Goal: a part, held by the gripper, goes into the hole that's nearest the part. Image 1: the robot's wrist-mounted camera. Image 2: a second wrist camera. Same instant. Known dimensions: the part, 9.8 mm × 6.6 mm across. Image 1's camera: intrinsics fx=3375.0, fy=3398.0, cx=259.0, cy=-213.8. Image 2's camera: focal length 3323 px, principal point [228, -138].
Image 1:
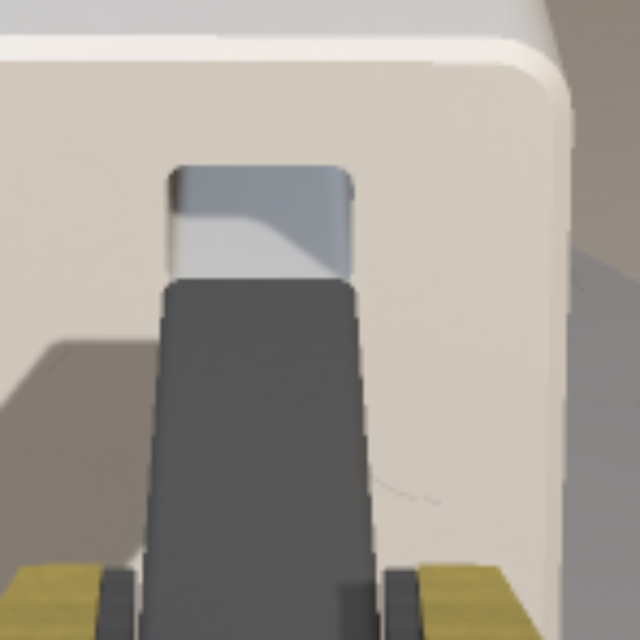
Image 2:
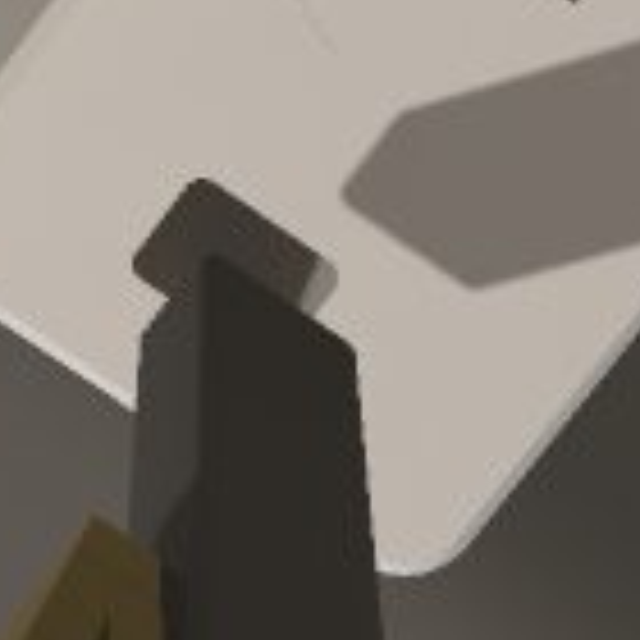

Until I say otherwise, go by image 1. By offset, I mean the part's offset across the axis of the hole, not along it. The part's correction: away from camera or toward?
Toward the camera.
